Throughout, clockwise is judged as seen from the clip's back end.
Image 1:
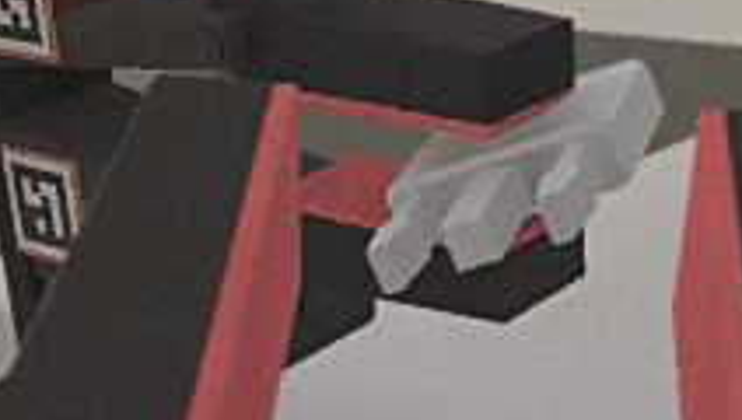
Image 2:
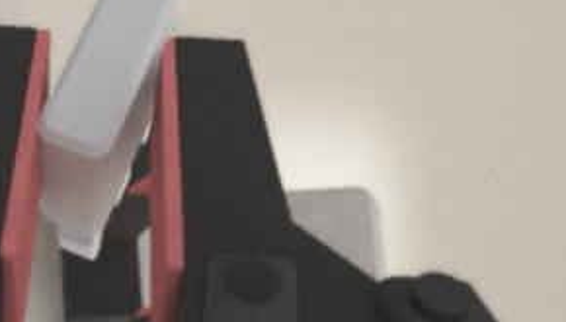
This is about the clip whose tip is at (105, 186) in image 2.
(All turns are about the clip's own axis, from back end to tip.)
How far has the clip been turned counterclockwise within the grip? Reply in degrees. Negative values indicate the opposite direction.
-19.0
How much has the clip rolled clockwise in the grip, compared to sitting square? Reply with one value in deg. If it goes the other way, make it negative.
19.0
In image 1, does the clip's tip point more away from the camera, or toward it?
toward
